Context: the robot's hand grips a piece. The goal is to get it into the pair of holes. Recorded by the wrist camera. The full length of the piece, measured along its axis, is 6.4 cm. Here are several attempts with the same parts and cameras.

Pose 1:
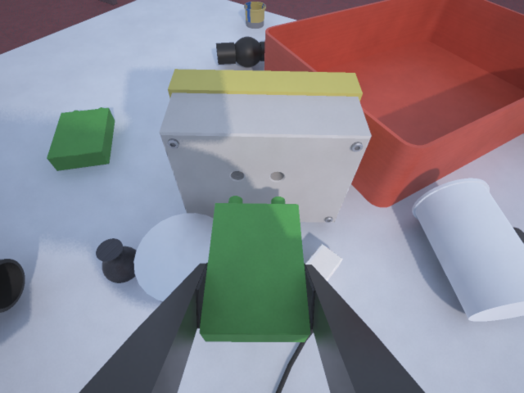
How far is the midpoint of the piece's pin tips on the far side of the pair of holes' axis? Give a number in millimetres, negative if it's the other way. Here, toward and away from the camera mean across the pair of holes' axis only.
0.0
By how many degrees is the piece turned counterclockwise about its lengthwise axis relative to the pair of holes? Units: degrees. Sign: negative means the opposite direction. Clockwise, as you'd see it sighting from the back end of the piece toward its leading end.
0
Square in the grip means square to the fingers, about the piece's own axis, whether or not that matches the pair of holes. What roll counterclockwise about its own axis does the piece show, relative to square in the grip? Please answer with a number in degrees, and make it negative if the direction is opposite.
0
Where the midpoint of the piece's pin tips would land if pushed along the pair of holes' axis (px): [257, 176]

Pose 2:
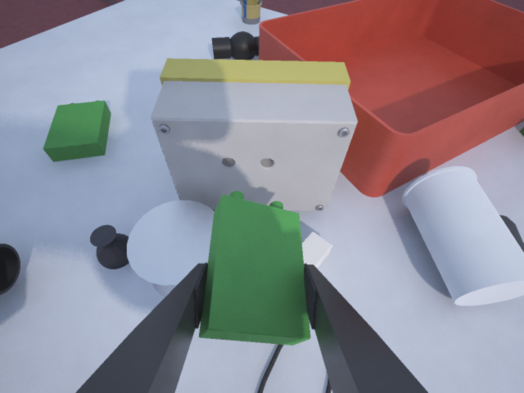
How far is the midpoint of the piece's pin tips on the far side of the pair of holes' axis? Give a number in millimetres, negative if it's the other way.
1.7
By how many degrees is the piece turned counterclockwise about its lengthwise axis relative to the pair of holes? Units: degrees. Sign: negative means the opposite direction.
-21
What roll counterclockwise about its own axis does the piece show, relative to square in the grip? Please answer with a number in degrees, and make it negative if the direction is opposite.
-21
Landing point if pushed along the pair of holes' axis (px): [257, 165]

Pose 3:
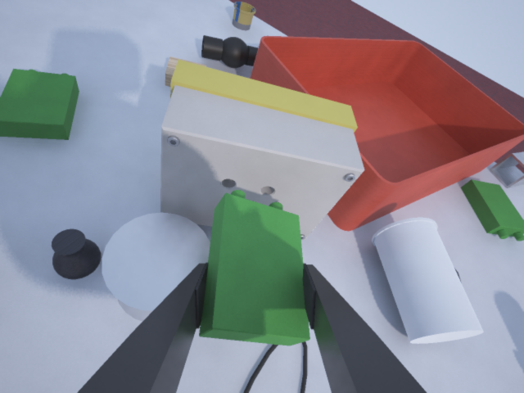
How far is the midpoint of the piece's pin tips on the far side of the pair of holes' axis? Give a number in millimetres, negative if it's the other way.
-2.8
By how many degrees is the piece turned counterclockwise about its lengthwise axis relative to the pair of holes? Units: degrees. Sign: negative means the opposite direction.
-12
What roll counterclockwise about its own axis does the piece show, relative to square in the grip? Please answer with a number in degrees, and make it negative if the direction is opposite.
-27
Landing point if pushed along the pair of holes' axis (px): [257, 184]

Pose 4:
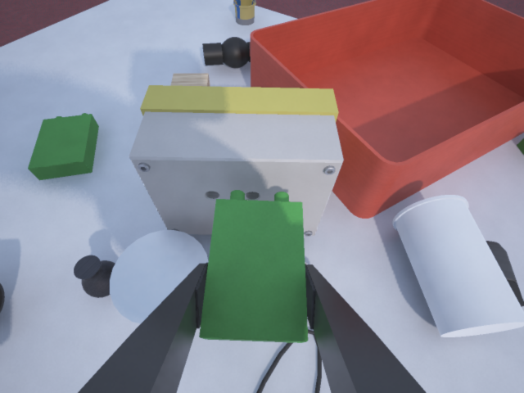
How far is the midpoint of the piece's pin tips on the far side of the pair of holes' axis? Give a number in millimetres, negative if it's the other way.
-13.0
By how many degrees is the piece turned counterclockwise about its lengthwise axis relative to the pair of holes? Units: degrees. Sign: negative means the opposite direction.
0
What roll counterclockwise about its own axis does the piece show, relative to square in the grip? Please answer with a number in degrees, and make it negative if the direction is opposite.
0
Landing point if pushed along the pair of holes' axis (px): [259, 182]

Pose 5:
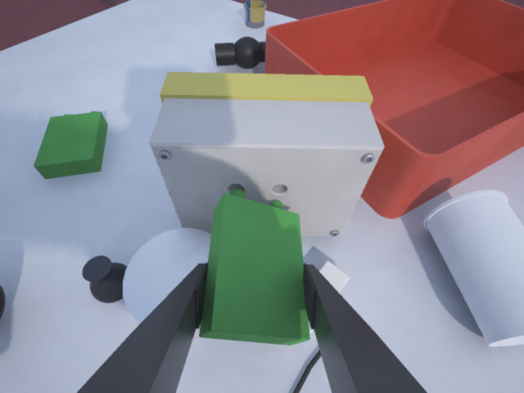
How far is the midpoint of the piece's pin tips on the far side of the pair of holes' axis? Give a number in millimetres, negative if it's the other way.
5.2
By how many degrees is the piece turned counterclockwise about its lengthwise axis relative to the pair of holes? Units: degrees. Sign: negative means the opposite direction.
-25
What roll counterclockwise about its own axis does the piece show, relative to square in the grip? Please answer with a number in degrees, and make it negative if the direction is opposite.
-25
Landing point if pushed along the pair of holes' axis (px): [257, 196]
